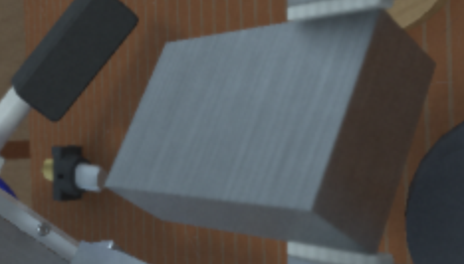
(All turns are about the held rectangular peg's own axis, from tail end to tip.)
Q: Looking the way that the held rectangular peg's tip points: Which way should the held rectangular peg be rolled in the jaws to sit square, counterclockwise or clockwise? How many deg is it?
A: Counterclockwise, 28°

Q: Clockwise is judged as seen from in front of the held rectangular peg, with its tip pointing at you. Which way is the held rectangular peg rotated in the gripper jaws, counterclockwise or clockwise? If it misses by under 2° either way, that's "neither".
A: Counterclockwise

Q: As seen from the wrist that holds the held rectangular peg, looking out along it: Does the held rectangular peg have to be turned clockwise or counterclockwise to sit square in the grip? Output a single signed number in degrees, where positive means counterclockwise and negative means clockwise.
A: 28

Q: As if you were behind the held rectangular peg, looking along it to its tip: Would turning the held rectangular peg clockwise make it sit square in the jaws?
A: No
